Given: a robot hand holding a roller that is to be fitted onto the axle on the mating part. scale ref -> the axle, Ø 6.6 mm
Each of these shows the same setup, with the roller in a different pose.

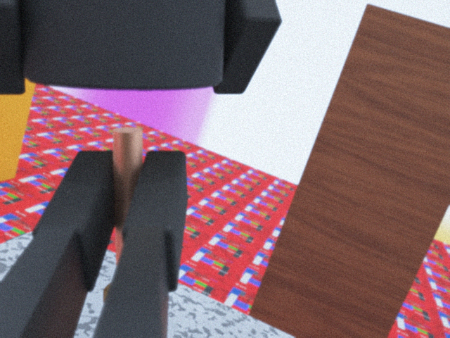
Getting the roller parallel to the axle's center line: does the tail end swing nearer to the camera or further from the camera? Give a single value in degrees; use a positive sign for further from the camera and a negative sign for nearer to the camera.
0
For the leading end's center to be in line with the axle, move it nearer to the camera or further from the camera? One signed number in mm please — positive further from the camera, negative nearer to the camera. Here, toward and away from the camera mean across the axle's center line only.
0.0
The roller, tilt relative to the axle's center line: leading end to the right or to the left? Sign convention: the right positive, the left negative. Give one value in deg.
0
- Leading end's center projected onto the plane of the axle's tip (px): (127, 129)

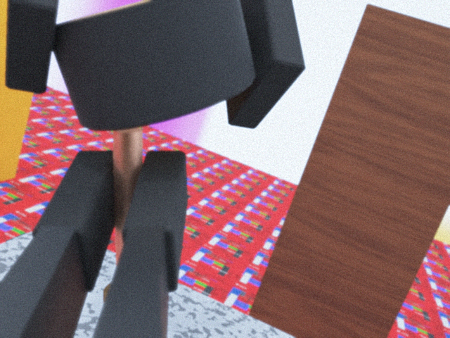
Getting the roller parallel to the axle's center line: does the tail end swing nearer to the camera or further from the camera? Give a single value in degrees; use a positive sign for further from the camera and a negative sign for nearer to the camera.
5
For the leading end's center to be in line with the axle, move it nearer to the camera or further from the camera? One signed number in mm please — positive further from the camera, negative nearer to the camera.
-4.1
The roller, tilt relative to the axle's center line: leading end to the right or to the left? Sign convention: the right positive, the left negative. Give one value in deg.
17
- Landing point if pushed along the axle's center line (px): (168, 127)

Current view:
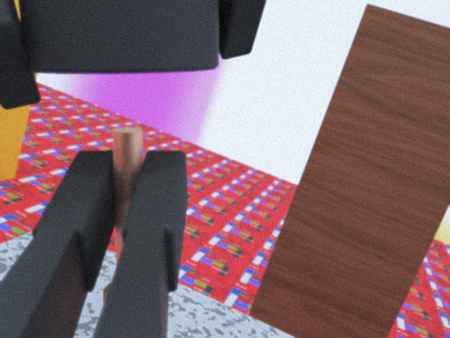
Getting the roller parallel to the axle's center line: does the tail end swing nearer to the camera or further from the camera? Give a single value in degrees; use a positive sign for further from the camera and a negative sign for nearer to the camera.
-2
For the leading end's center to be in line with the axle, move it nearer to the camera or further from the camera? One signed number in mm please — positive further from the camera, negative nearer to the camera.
-3.3
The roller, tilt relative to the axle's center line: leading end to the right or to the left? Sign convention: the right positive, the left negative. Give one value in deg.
2
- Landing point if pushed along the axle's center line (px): (127, 127)
